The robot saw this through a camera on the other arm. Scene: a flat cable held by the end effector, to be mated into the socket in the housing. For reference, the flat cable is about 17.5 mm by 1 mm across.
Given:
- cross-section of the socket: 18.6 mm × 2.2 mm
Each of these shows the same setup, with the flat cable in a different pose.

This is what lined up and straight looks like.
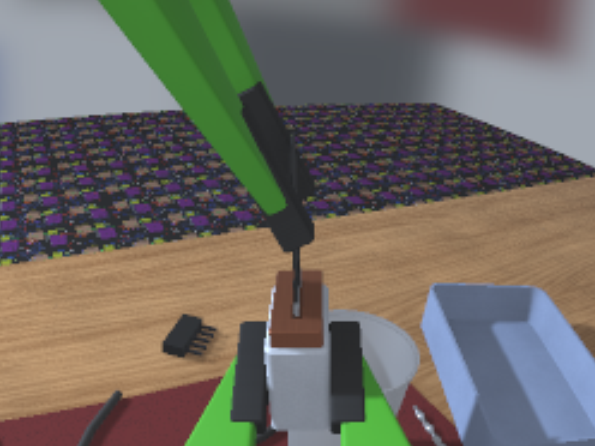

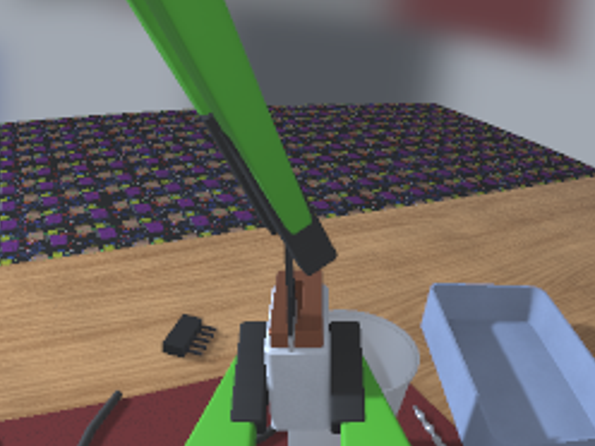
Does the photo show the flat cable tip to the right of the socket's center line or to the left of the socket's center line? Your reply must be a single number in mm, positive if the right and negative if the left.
-1.6

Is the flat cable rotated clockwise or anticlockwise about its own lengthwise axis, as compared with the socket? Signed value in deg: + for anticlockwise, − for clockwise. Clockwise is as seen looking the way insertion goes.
0
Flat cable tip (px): (292, 331)
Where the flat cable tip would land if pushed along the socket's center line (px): (293, 334)
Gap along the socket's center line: 0.9 mm

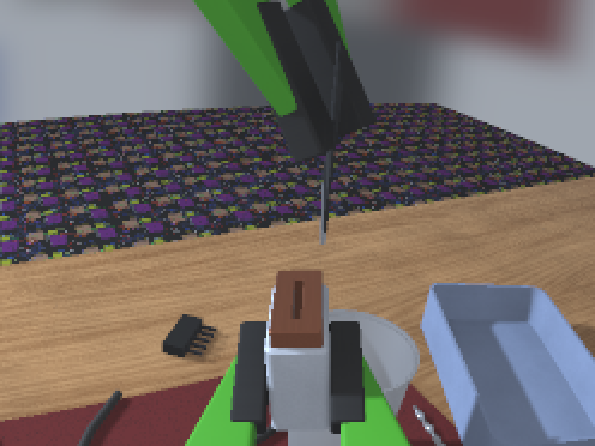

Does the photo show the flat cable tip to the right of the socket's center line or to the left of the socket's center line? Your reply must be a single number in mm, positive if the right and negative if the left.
+6.8

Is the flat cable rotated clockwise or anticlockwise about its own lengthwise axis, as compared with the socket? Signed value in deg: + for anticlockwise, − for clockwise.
0
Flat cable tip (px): (323, 217)
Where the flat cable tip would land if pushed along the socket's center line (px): (324, 297)
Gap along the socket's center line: 22.9 mm

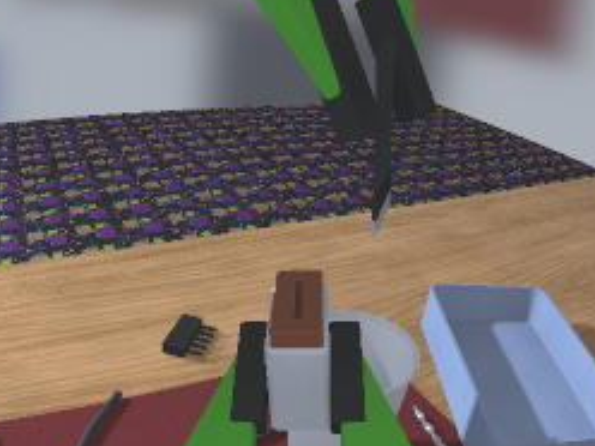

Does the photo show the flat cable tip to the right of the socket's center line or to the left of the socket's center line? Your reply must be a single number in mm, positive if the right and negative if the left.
+20.9

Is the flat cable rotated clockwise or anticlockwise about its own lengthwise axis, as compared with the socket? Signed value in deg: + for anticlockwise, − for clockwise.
-18
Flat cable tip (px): (380, 218)
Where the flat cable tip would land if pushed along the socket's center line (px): (377, 296)
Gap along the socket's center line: 22.4 mm

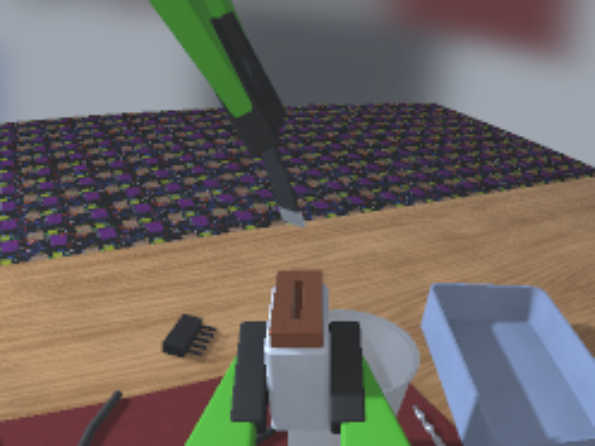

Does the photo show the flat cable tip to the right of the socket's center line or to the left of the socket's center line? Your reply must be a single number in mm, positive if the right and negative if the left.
-0.3

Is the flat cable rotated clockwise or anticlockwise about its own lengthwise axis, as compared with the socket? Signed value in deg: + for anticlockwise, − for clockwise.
+22
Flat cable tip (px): (293, 223)
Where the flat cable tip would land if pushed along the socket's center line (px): (296, 285)
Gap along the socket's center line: 18.6 mm

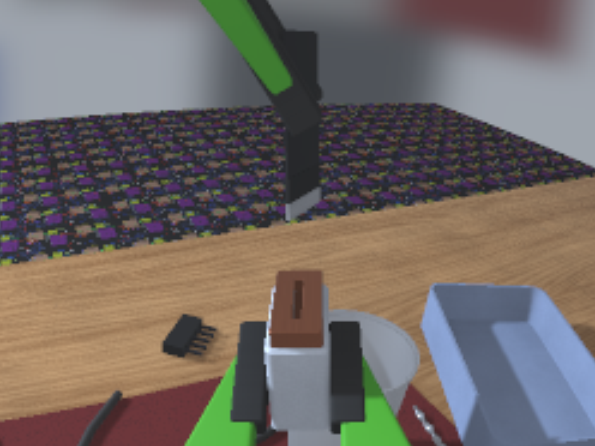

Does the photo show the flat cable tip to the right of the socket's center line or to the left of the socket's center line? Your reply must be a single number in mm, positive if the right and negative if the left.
+2.3

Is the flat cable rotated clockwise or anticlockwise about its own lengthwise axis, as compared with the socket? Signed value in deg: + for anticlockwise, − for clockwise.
-23
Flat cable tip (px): (303, 210)
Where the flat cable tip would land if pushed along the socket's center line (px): (306, 297)
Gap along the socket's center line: 24.9 mm

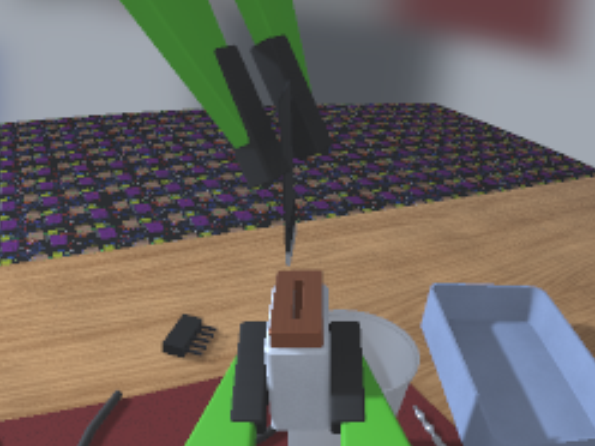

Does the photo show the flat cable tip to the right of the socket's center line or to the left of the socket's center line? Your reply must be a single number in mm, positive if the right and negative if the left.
-1.0

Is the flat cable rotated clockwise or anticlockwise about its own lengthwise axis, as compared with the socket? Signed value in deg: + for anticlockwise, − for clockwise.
-3
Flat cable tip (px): (291, 246)
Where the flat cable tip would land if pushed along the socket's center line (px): (293, 283)
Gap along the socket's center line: 11.3 mm

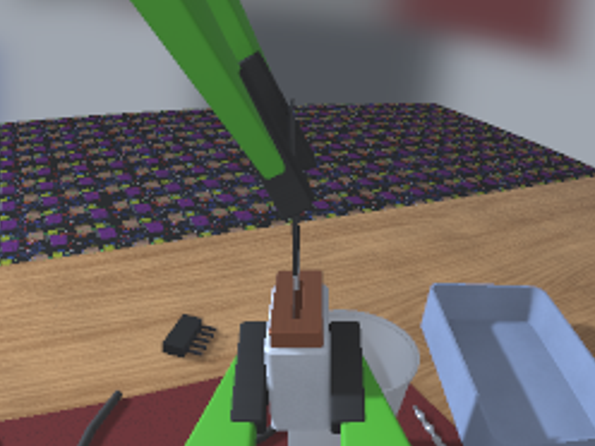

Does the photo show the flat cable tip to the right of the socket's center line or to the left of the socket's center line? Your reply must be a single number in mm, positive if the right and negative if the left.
+0.1

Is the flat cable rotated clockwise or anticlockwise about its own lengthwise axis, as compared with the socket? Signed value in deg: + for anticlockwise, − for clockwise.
0
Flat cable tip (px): (297, 271)
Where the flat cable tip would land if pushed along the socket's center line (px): (298, 297)
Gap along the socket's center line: 8.0 mm
